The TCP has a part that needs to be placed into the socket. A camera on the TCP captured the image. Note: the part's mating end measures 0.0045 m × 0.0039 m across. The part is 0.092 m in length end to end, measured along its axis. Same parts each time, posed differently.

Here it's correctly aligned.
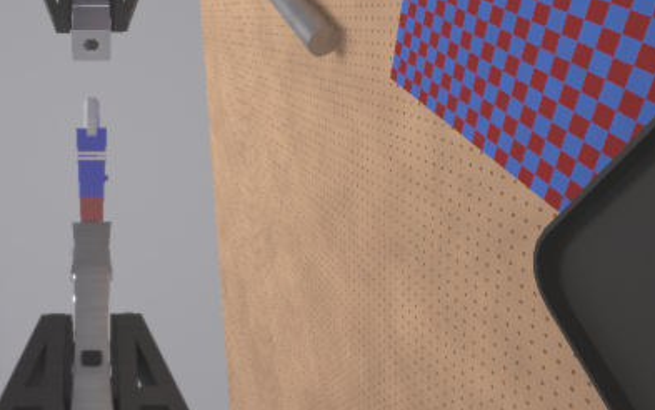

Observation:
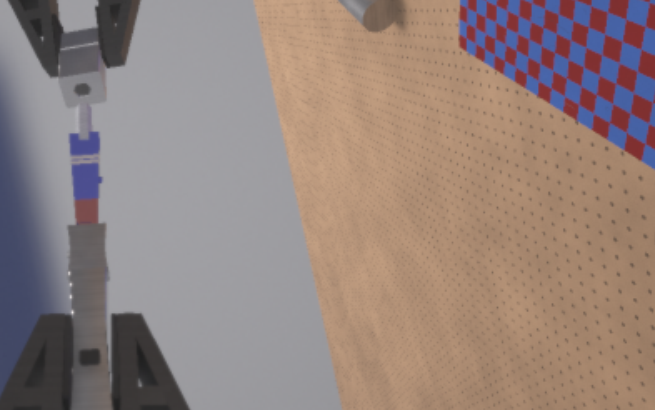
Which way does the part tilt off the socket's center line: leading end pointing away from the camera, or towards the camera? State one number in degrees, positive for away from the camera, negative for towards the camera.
1.6
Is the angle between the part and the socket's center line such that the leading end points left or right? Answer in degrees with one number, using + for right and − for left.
-1.5
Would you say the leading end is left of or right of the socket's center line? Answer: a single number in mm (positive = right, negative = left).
0.3
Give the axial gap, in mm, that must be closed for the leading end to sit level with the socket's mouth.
6.7 mm

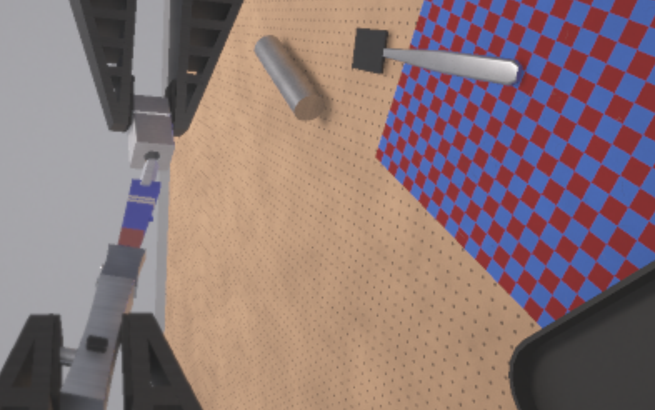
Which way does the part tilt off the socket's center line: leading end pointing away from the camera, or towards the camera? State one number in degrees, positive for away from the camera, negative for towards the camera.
18.8
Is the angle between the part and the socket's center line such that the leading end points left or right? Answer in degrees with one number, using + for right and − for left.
10.2
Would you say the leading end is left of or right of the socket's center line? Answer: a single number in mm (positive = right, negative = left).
-0.3
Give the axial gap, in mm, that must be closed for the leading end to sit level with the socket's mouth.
5.1 mm

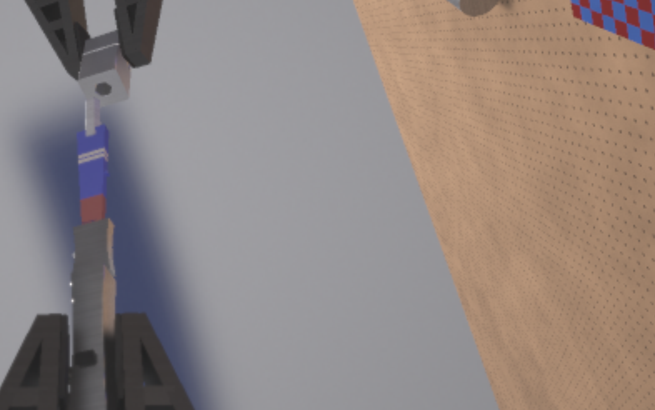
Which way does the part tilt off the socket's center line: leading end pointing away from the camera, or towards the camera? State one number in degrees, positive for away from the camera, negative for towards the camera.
-2.7
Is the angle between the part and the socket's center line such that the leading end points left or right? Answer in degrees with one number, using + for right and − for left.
-5.6
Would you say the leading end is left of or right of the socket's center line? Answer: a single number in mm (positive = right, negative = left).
-2.6
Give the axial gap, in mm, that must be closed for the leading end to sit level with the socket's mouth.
10.2 mm

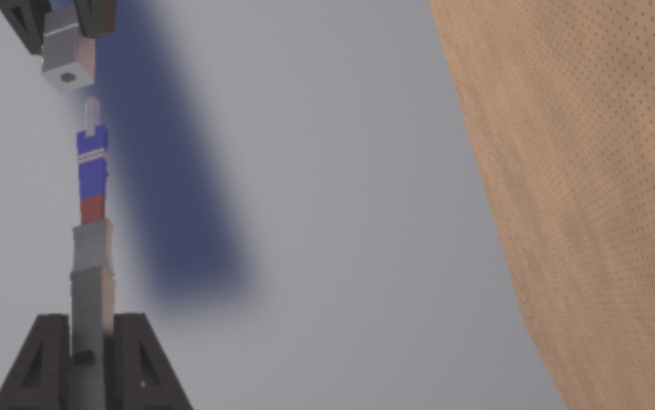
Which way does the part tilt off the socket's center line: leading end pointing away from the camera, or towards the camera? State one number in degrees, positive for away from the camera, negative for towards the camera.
15.8
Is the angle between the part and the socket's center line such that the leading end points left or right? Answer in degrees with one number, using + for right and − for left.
0.0
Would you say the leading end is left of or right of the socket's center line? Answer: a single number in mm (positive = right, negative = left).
7.3
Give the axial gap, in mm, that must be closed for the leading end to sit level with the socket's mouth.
11.2 mm

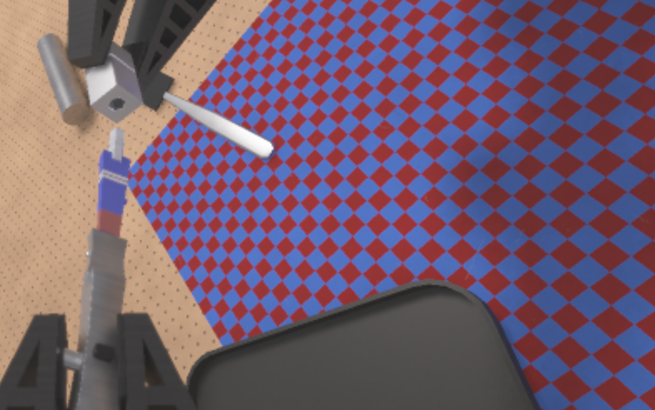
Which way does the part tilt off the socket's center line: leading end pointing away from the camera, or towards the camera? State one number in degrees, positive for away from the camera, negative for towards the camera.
14.9
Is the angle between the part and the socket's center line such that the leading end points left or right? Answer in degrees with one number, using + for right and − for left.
9.0
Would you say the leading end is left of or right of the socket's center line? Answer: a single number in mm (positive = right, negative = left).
-1.6
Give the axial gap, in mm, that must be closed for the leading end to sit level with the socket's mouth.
10.7 mm
